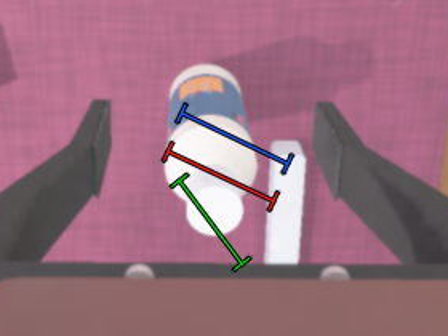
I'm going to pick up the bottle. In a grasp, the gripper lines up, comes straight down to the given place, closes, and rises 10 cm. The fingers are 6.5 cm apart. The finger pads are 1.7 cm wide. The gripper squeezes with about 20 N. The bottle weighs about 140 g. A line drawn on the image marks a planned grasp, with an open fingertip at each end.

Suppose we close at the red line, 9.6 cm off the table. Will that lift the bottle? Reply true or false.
true
